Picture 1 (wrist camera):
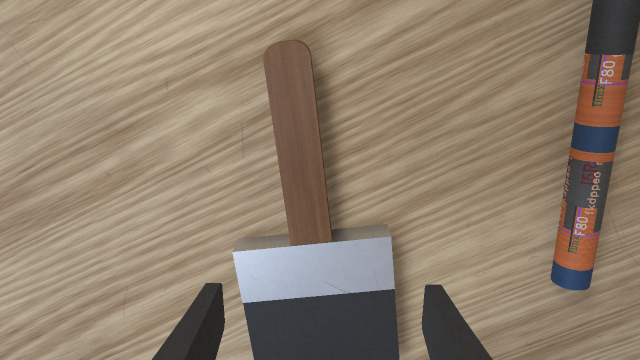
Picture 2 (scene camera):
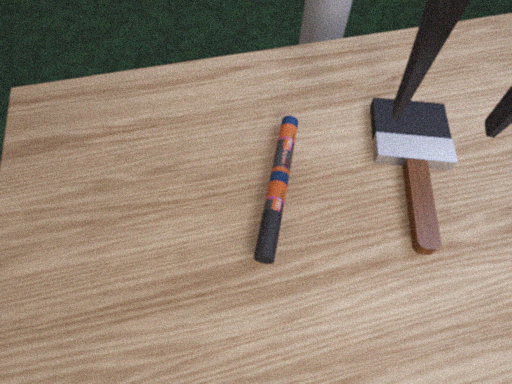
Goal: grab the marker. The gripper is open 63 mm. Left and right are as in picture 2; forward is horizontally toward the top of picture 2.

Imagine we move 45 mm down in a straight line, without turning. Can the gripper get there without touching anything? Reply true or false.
true
